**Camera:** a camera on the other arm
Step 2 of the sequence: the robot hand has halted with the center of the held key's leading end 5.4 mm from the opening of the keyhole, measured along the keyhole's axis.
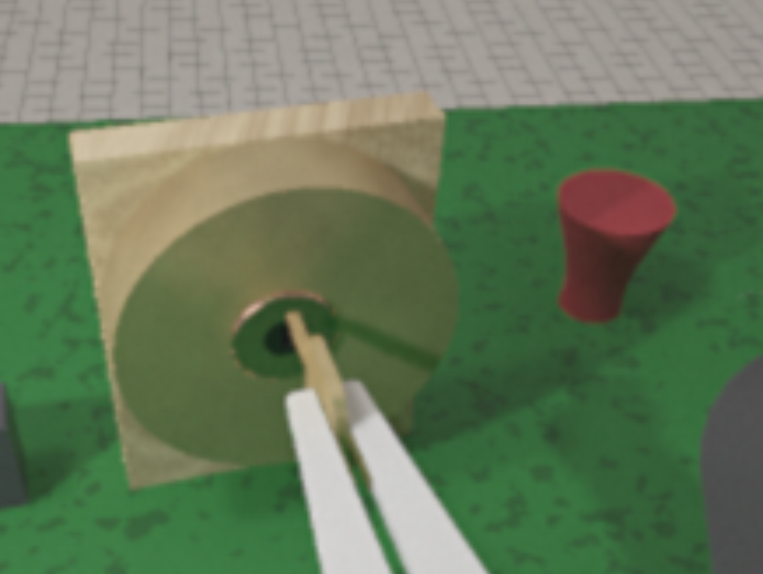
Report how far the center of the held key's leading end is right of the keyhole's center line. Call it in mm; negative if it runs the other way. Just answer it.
+3.7
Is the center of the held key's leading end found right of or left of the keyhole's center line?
Right
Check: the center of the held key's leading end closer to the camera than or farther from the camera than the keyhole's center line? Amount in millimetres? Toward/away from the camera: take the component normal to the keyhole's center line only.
Closer, 11.6 mm
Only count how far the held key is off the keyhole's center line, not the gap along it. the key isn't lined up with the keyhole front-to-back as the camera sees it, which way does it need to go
back, away from the camera
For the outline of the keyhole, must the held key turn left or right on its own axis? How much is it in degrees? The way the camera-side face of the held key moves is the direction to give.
Can't tell exactly from this view: probably between 15 degrees left and 29 degrees right. A closer look or another angle would help.
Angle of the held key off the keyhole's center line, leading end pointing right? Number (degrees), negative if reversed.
0
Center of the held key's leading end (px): [291, 316]
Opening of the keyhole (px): [285, 338]
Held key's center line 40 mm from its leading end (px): [333, 418]
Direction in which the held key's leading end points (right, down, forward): [-0.29, -0.67, 0.68]
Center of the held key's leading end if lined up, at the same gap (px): [290, 350]
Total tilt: 0 degrees
